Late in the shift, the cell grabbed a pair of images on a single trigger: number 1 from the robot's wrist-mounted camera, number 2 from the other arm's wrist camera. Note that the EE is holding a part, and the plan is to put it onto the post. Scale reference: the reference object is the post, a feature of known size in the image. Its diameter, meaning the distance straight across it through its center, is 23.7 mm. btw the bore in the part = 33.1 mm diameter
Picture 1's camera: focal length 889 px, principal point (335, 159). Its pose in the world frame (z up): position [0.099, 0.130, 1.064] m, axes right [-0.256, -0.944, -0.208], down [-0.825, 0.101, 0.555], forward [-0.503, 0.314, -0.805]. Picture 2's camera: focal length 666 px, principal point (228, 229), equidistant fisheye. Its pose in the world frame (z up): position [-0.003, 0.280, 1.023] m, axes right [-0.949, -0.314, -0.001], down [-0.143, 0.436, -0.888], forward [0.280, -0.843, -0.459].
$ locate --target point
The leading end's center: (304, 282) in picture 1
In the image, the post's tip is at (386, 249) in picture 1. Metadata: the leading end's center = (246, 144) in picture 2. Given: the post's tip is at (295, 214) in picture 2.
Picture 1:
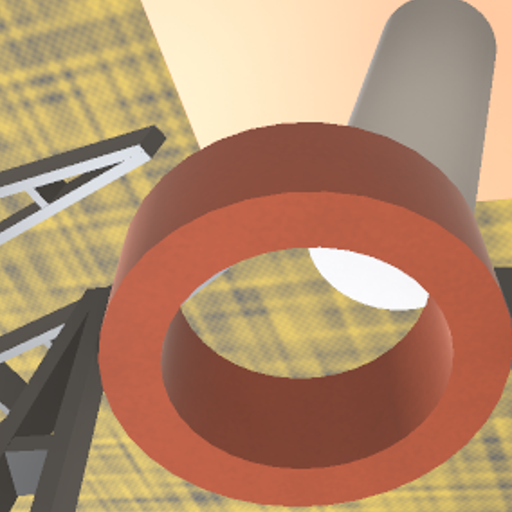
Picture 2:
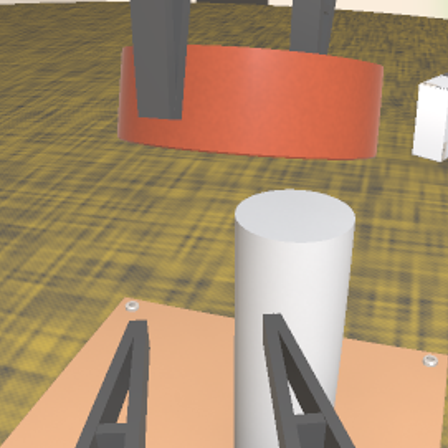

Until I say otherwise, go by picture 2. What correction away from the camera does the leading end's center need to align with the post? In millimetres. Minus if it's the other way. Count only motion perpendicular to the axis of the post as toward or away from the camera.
4.2
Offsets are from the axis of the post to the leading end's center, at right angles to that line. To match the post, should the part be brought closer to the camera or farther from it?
Farther
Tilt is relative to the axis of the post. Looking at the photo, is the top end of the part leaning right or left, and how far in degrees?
Right, 2.9°
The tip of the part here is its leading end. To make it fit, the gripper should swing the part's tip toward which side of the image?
Right
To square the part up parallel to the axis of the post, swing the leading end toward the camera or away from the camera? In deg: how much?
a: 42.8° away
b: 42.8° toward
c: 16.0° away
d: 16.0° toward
c
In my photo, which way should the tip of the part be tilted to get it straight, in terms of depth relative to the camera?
Away from the camera
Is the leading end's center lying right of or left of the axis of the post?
Left
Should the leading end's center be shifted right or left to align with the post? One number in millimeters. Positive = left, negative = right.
-9.4
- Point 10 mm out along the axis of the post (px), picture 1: (374, 296)
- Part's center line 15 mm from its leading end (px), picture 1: (308, 362)
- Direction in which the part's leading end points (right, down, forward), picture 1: [-0.06, -0.49, 0.87]
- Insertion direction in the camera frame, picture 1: [0.21, -0.56, 0.81]
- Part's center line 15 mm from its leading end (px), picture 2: (252, 61)
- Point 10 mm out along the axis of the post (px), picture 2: (297, 166)
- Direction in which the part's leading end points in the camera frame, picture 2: [-0.07, 0.98, 0.20]
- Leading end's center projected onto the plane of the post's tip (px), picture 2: (246, 222)
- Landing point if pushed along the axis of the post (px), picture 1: (330, 209)
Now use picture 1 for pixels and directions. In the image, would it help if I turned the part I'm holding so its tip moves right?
Yes
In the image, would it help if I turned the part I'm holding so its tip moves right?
Yes
